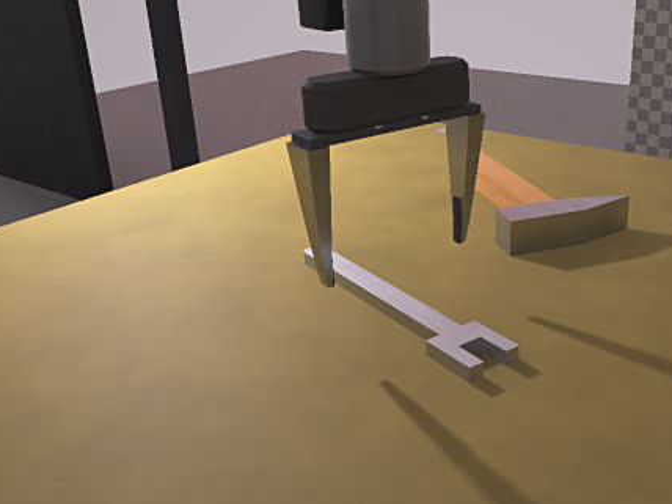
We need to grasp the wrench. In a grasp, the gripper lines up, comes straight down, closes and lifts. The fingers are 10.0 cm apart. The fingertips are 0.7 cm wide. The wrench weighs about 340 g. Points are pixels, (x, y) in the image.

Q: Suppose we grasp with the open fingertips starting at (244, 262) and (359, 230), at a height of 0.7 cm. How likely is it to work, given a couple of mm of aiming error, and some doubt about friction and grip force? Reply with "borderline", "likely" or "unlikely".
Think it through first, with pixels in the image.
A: Way in: clear.
Between the pads: nothing. They close 0.9 cm to the side of it.
Answer: unlikely
